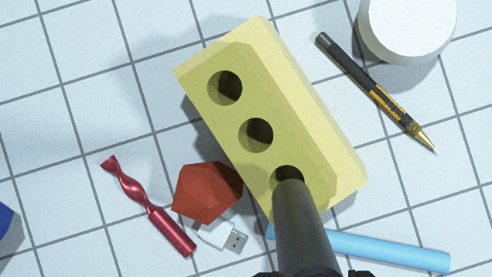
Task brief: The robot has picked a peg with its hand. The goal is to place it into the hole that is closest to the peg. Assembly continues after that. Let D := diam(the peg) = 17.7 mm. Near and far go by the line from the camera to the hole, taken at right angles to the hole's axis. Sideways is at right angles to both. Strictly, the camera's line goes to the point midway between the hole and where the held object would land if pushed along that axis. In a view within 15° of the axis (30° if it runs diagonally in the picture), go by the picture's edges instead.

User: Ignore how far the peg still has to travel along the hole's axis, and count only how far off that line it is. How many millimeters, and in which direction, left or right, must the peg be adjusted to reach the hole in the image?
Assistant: 4.8 mm, left
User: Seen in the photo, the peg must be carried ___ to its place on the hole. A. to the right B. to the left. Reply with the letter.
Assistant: B
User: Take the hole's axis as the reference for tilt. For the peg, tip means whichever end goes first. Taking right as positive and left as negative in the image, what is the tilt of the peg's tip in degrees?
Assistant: -10.1°
